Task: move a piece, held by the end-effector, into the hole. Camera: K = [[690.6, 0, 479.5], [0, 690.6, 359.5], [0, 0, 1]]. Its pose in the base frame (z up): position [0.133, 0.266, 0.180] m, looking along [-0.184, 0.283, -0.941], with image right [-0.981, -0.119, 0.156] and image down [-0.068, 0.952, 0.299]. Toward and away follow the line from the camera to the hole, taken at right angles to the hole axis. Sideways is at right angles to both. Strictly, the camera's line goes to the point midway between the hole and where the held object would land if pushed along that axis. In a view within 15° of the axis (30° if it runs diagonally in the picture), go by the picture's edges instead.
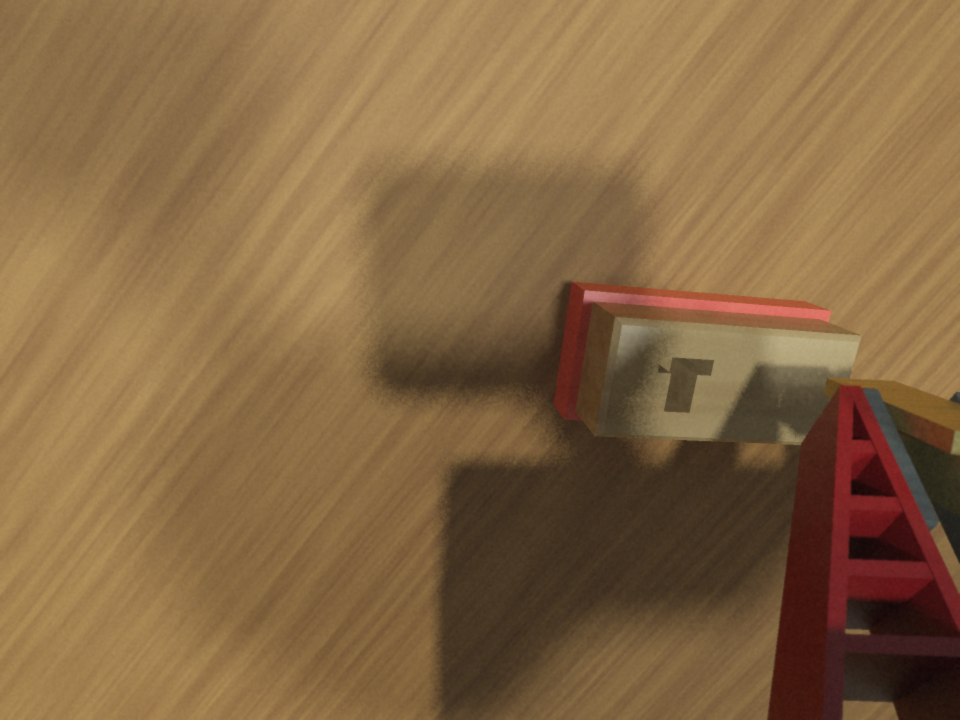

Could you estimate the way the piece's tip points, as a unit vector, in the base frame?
[-0.16, 0.11, -0.98]
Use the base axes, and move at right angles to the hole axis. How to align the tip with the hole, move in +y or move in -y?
+y
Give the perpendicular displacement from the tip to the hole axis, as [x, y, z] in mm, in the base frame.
[15.9, 5.8, 0.0]
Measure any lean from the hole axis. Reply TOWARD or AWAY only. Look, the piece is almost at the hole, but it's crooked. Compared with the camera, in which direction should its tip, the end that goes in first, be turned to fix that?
TOWARD
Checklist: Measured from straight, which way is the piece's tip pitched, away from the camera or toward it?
The tip is pitched 11° away from the camera.
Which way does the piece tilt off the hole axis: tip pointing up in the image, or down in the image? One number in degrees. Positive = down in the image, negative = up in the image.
1
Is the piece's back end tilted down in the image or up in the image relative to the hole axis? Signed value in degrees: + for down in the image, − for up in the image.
-1
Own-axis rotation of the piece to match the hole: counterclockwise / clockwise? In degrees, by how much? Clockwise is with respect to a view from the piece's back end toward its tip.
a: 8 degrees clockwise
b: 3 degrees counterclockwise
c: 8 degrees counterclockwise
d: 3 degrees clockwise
d
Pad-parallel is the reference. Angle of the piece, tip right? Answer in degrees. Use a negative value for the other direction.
0
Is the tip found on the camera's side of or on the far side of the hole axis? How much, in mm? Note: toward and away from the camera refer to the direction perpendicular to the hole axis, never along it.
far side, 12 mm
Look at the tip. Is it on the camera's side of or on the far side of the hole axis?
far side
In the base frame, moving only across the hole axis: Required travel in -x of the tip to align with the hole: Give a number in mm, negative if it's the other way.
-16
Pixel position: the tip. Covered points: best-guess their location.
(853, 410)
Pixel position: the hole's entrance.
(682, 385)
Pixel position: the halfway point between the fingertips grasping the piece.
(891, 418)
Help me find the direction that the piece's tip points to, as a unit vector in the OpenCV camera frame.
[-0.01, -0.18, 0.98]
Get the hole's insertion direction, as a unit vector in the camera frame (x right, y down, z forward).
[-0.16, -0.30, 0.94]
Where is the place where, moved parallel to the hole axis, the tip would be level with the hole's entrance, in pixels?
(765, 362)
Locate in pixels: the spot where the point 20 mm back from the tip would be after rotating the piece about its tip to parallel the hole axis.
(955, 467)
